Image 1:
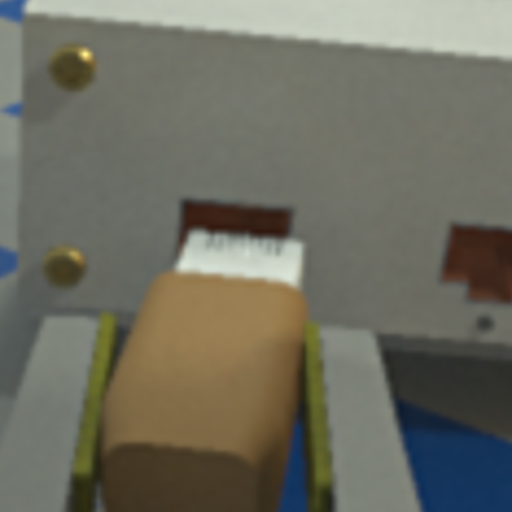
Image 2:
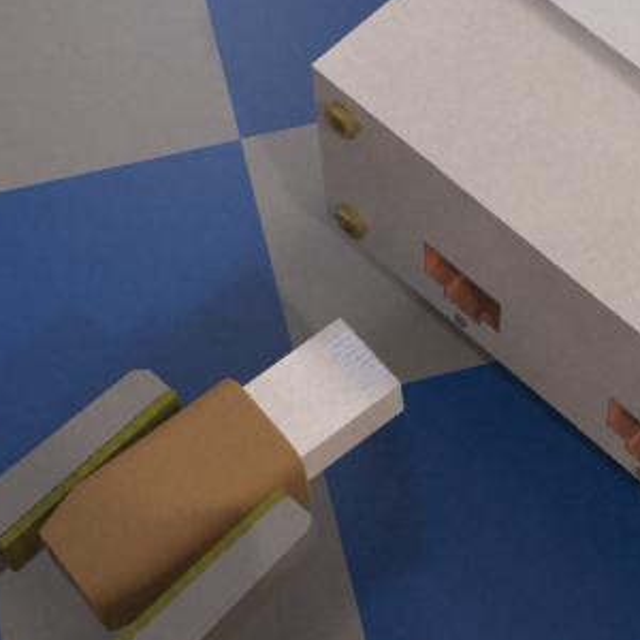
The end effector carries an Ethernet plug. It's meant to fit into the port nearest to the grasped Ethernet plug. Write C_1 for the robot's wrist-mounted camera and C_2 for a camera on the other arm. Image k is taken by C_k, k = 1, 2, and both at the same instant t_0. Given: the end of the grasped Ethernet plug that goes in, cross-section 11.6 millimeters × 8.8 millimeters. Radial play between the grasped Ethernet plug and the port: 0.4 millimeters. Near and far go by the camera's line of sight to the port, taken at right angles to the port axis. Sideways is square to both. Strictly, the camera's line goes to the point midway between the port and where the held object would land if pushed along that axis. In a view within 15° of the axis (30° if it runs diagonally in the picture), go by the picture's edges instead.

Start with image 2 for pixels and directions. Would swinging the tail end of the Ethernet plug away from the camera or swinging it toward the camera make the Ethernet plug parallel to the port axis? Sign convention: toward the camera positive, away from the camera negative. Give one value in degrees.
3
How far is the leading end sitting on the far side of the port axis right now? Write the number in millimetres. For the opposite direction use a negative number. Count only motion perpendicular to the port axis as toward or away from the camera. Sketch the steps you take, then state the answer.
Image 2: leading end at (373, 362), port at (462, 287)
Image 1: leading end at (245, 264), port at (234, 233)
Let g be the gap along the axis, d the offset away from image 2's camera, and s the offset downward in image 2
s ≈ -0.7 mm
In image 2 it looks 13.8 mm out along the axis: 0.94 g + 0.35 d = 13.8
In image 1 it looks 3.2 mm out along the axis: 0.42 g + 0.82 d + 0.38 s = 3.2
Solving: g = 16.2 mm, d = -4.1 mm
=> -4.1
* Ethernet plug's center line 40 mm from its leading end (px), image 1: (184, 484)
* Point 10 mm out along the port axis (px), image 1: (234, 272)
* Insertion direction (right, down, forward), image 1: [0.00, -0.49, 0.87]
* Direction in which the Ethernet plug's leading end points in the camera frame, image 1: [0.12, -0.49, 0.86]
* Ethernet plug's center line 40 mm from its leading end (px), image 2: (91, 568)
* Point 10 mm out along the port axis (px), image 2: (405, 340)
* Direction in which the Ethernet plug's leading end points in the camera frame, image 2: [0.76, -0.55, 0.34]
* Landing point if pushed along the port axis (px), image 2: (467, 275)
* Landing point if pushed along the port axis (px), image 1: (245, 201)
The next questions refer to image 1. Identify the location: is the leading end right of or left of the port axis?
Right
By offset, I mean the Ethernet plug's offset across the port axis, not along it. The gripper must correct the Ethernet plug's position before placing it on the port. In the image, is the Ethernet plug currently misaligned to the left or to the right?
To the right
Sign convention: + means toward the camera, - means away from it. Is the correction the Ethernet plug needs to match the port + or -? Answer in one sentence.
The correction is -.
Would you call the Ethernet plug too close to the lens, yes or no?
Yes
